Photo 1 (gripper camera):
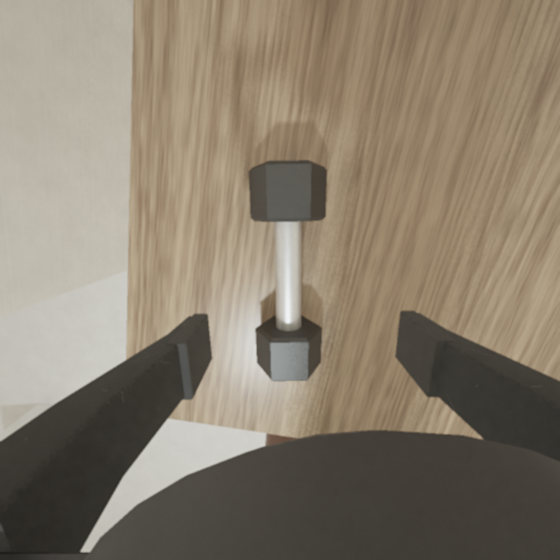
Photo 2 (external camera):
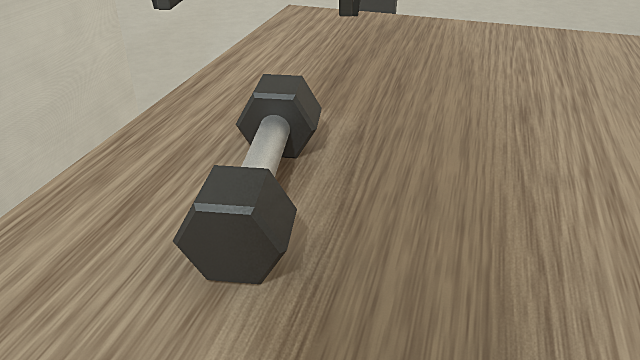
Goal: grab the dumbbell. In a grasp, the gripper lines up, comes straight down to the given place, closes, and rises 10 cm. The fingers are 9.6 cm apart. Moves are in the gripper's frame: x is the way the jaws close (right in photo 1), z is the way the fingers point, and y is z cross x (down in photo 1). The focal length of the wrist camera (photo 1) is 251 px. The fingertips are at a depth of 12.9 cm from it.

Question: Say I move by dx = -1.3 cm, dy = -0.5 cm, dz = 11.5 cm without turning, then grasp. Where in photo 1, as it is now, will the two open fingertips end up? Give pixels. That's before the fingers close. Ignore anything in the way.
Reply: (230, 275) and (330, 273)

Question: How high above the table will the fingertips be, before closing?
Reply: 2.2 cm

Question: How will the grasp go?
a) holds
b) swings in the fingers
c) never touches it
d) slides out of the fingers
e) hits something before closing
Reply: a
